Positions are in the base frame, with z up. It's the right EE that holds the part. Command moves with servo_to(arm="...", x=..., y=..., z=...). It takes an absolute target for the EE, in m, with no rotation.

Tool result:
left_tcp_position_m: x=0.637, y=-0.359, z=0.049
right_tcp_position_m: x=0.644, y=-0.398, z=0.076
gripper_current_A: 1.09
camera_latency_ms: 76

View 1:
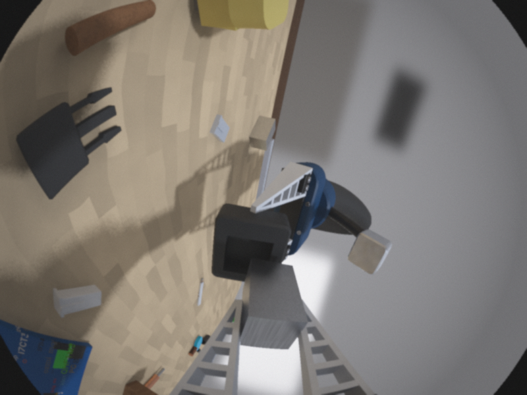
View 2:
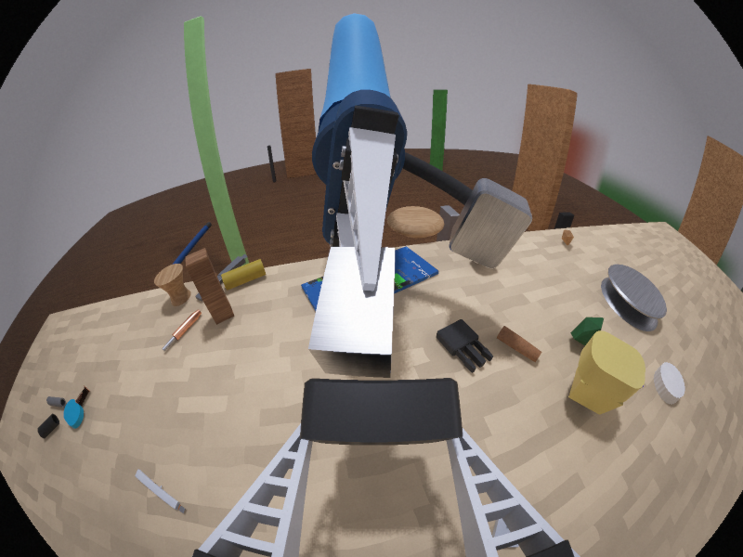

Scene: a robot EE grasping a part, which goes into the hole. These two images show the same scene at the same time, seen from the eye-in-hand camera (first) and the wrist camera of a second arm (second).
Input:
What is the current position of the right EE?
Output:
x=0.644, y=-0.398, z=0.076

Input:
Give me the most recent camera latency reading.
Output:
76 ms
